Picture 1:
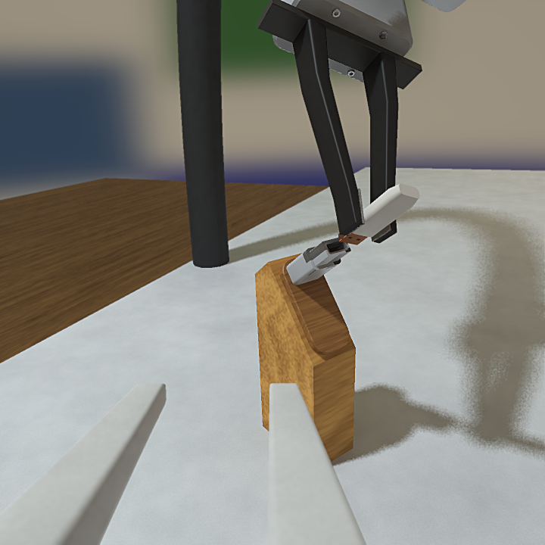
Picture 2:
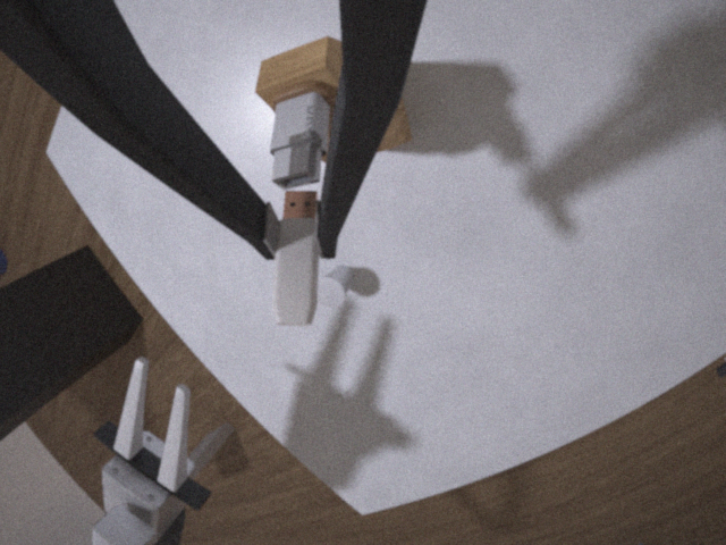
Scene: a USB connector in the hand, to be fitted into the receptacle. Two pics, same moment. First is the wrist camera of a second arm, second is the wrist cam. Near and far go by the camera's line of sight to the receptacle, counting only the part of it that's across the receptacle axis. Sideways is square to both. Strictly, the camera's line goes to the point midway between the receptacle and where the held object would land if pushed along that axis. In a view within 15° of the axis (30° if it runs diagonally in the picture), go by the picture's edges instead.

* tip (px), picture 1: (347, 239)
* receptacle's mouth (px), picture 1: (336, 246)
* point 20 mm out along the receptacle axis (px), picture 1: (358, 229)
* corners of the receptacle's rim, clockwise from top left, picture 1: (326, 244), (343, 240), (346, 248), (330, 252)
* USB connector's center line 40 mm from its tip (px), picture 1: (396, 201)
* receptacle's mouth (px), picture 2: (295, 180)
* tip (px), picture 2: (301, 193)
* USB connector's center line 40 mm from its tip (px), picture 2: (295, 298)
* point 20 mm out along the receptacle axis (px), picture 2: (291, 228)
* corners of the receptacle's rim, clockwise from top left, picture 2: (278, 181), (306, 174), (313, 180), (285, 187)
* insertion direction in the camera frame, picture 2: [0.01, -0.96, 0.28]
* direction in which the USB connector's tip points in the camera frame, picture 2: [0.01, -0.96, 0.30]
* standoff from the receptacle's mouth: 6 mm
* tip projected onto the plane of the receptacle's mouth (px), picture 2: (302, 178)
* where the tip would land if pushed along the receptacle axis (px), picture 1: (341, 244)
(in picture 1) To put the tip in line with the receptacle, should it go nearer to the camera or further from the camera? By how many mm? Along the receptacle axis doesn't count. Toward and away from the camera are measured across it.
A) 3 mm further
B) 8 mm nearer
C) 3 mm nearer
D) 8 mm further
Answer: C
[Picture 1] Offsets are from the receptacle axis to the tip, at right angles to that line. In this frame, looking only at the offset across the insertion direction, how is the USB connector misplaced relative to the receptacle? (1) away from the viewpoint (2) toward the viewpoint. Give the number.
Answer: 1
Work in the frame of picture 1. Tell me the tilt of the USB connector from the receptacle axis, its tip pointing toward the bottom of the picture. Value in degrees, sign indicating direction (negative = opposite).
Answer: 1
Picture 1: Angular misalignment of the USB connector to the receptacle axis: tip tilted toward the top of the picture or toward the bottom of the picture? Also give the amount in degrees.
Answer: down, 1°
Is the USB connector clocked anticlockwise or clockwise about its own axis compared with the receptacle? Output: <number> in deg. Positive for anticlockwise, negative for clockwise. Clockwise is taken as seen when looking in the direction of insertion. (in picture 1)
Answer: -23
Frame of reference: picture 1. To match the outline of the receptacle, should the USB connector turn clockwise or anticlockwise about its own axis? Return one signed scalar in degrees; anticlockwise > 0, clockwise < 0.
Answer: 23
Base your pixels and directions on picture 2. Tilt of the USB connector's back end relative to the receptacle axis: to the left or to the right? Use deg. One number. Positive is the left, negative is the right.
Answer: 0
